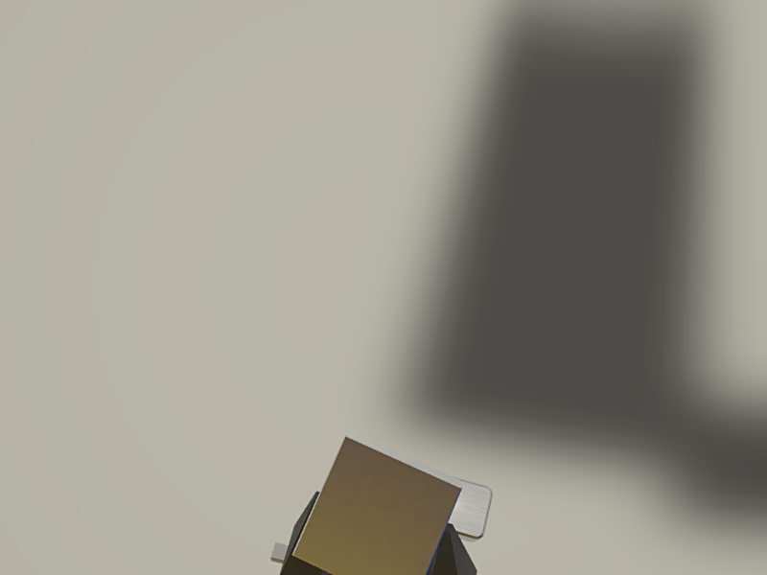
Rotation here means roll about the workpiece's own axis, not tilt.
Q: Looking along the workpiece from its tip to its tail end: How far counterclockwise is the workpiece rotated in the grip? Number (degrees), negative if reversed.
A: -11
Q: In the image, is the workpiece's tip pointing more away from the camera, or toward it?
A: toward
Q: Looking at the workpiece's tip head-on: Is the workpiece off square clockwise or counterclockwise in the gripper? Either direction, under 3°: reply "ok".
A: clockwise
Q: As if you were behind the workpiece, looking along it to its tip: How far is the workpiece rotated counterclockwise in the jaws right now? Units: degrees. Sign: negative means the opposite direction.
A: 11
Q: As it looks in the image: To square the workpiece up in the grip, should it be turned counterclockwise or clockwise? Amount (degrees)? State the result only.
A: counterclockwise, 11°
